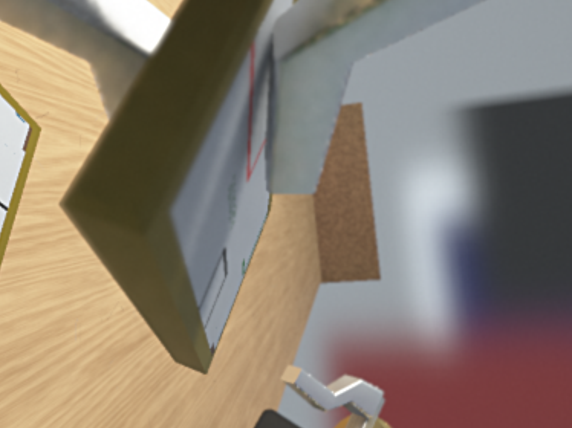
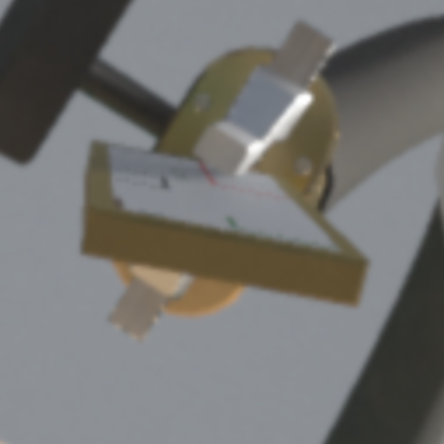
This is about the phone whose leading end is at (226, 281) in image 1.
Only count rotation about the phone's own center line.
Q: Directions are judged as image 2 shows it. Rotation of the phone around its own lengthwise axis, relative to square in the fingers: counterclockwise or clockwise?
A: counterclockwise
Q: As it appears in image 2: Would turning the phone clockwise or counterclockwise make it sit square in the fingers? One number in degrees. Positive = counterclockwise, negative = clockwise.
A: -20
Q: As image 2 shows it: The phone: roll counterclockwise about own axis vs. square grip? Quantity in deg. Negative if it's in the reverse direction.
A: 20
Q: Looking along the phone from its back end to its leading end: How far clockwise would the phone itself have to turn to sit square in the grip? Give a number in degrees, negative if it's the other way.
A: -20
